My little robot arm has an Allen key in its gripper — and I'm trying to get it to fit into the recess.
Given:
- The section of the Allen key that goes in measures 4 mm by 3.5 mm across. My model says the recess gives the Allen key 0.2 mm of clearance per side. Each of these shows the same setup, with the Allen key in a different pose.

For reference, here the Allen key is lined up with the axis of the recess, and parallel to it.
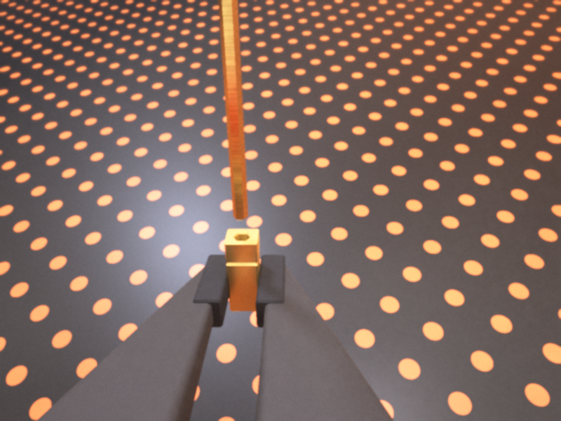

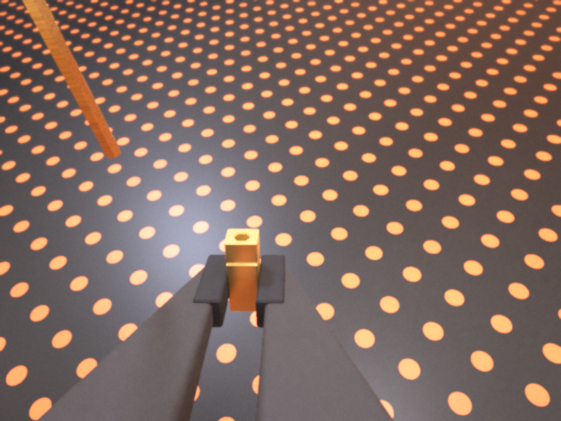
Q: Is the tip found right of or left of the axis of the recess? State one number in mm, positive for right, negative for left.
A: -29.6
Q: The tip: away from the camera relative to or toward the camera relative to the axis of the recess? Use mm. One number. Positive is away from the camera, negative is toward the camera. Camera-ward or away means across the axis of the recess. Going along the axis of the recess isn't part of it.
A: 9.6
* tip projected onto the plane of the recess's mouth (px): [130, 234]

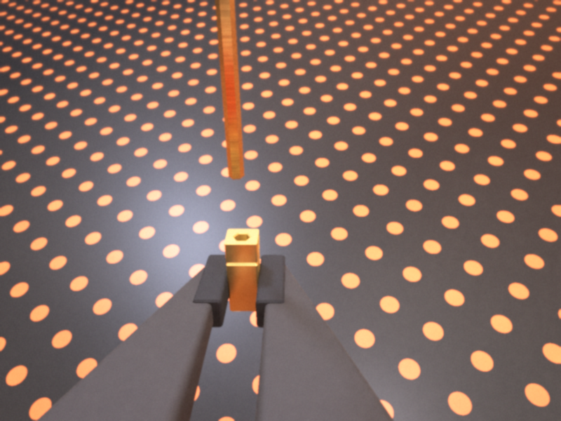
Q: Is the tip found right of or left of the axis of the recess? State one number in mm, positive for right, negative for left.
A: -0.5
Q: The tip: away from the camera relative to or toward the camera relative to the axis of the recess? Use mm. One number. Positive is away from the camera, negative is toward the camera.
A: 1.6
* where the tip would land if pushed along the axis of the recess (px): [240, 233]

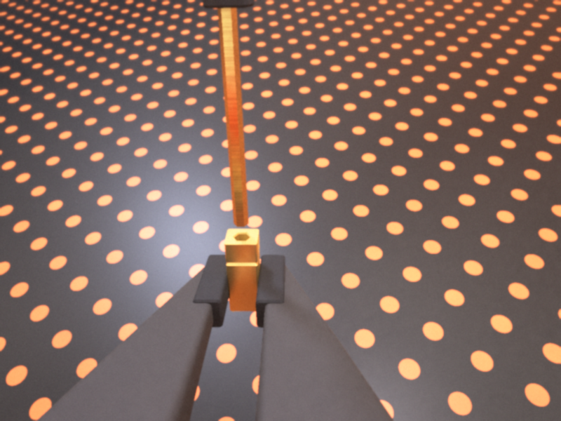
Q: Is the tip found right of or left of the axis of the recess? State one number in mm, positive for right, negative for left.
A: 0.0
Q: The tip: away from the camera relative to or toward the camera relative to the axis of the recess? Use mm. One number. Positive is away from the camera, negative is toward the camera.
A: 0.0
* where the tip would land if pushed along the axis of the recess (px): [242, 236]

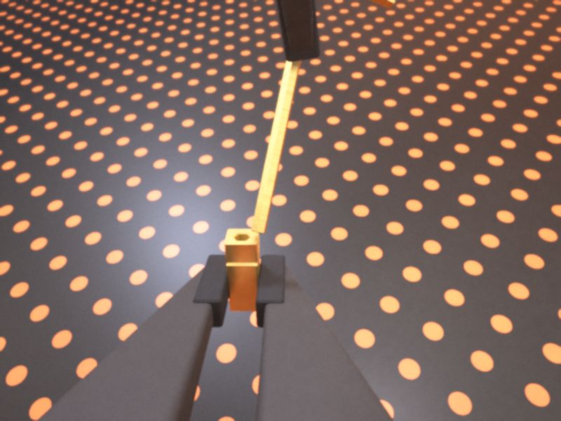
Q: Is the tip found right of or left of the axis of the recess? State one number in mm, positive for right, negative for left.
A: 4.4
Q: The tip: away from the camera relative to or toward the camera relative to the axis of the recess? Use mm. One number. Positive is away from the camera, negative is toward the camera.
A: -0.5
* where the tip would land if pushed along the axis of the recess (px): [258, 236]

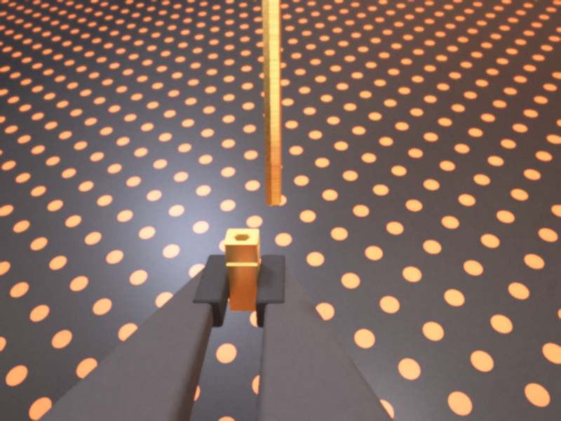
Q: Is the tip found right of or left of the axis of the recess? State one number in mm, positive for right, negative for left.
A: 8.6
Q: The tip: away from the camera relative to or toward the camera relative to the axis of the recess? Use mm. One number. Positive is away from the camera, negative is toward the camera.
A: -5.2
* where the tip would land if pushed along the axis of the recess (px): [274, 245]

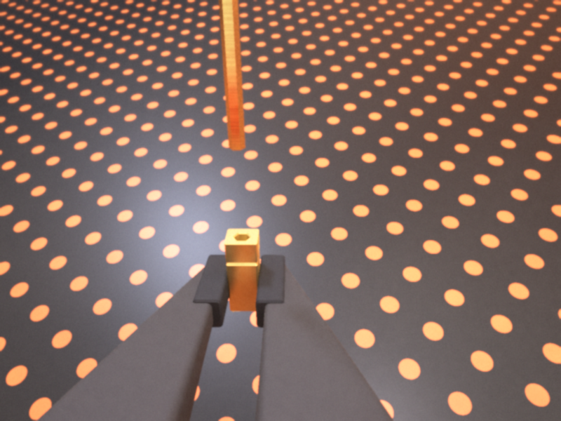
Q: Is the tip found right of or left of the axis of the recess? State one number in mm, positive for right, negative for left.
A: 0.1
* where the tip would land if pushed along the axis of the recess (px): [242, 236]
